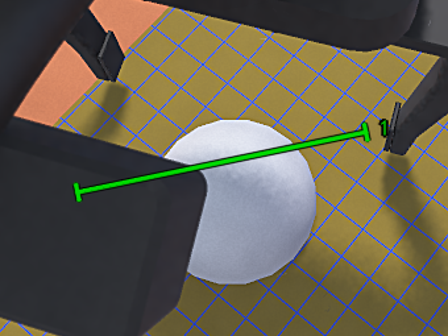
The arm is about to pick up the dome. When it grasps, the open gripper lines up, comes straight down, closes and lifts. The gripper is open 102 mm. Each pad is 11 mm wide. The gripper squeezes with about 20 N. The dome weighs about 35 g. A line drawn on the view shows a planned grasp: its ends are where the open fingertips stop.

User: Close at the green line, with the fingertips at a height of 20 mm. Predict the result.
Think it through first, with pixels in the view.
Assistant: Open fingertips: [77, 192] and [365, 132]
Way in: clear.
The fingers overlap it by 10 mm from their tips.
They meet a corner or a slope.
That's too steep for friction to hold.
Answer: It slips out of the fingers as they lift.
